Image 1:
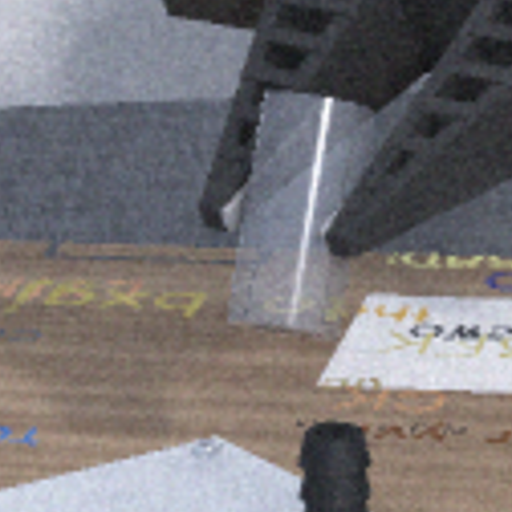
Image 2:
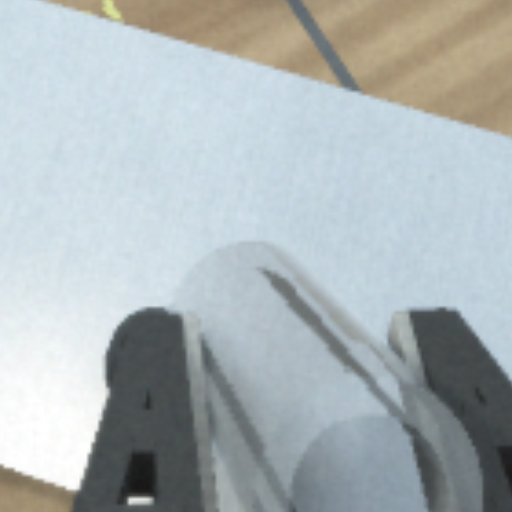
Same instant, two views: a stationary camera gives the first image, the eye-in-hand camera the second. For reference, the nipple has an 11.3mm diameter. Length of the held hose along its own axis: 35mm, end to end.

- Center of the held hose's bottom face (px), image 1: [282, 331]
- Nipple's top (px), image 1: [333, 431]
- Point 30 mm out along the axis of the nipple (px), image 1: [328, 241]
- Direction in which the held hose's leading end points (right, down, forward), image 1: [-0.16, 0.99, -0.05]
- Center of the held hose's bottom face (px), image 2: [249, 326]
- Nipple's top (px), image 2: [159, 356]
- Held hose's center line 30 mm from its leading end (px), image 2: [346, 465]
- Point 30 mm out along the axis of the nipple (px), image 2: [182, 330]
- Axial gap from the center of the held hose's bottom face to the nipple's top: 1.49 cm
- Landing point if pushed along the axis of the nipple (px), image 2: [231, 339]
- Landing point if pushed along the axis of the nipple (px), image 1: [285, 424]
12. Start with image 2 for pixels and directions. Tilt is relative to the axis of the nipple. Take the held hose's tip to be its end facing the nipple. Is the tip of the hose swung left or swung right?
It's swung left.
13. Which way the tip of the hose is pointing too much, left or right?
It points too much to the left.
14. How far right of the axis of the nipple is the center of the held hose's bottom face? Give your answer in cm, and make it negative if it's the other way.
0.81
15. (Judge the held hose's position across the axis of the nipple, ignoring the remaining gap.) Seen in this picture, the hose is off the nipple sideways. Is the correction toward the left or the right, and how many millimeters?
Toward the left, 8.1 mm
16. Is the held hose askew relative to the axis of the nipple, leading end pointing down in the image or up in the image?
Up
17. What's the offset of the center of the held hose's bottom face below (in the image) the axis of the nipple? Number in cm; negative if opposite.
-0.17
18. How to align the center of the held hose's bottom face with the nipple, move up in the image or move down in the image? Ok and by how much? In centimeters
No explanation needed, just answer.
Down, 0.17 cm
